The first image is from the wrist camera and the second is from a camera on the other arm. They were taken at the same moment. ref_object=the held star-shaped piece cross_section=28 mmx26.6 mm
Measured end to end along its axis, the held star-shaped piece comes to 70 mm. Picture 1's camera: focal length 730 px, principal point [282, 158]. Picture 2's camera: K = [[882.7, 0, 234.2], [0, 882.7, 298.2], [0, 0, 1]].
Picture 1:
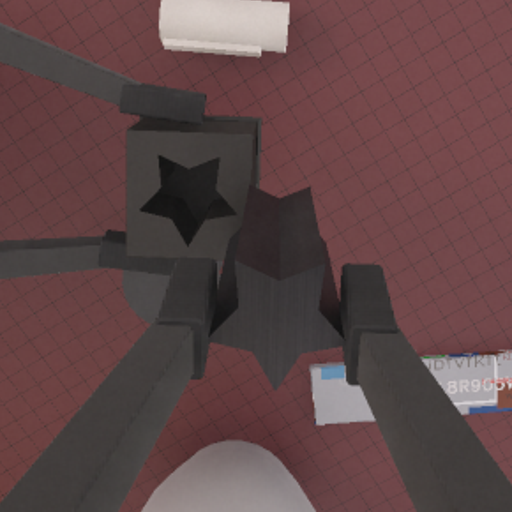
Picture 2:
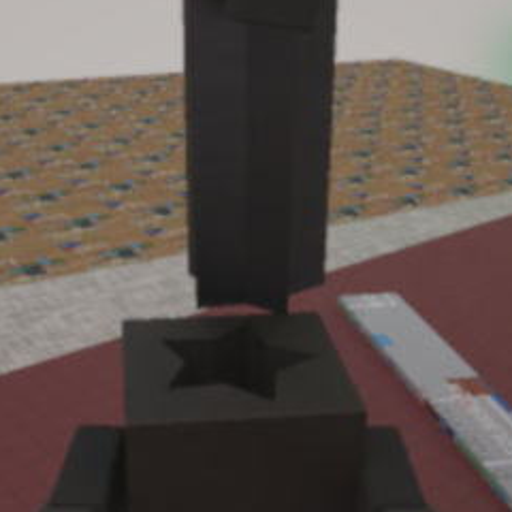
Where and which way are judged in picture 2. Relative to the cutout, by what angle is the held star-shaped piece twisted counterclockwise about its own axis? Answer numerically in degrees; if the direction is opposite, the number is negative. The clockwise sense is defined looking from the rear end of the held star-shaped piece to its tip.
0
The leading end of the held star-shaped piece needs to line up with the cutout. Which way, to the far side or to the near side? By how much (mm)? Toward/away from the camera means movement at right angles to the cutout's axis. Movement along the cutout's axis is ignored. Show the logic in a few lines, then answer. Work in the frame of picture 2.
Picture 2: tip at [251, 288], cutout at [233, 359]
Picture 1: tip at [278, 225], cutout at [188, 197]
Let g be the gap along the axis, d the offset away from picture 2's camera, and s the offset to the right in picture 2
s ≈ 3.2 mm
In picture 2 it looks 14.2 mm out along the axis: 0.88 g + 0.48 d - 0.01 s = 14.2
In picture 1 it looks 26.4 mm across the axis (right is positive): 0.94 d + 0.33 s = 26.4
Solving: g = 1.5 mm, d = 27.0 mm
Answer: Near side, 27.0 mm
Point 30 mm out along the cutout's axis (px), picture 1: [172, 225]
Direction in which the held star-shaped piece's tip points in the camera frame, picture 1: [-0.01, -0.17, 0.98]
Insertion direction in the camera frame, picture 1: [0.01, -0.18, 0.98]
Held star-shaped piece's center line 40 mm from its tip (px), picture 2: [254, 83]
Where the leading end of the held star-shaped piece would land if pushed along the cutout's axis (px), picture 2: [251, 295]
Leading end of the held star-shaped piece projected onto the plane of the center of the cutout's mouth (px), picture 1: [278, 224]
